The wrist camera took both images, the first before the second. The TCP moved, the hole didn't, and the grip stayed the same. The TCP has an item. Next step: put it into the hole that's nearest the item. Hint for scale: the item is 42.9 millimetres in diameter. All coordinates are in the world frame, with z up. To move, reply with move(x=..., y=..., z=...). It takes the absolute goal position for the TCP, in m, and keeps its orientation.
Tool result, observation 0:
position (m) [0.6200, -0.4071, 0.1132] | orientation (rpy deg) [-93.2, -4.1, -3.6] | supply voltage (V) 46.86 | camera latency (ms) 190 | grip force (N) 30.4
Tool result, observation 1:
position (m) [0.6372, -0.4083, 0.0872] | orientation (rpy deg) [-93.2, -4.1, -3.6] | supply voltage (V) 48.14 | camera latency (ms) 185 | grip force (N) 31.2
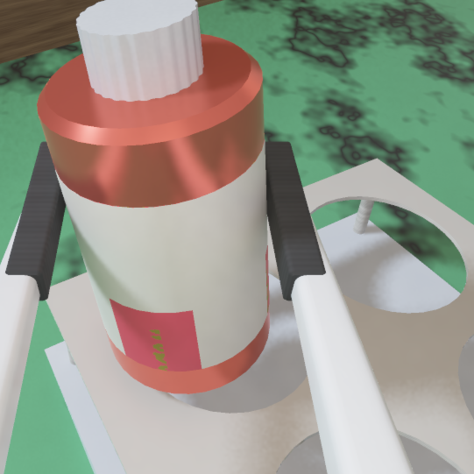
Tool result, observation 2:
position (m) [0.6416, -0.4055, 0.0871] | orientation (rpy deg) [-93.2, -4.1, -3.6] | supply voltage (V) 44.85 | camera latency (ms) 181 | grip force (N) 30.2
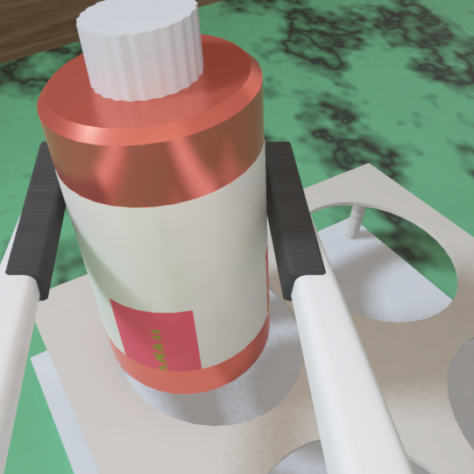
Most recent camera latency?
181 ms
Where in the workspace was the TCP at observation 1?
[0.6372, -0.4083, 0.0872]
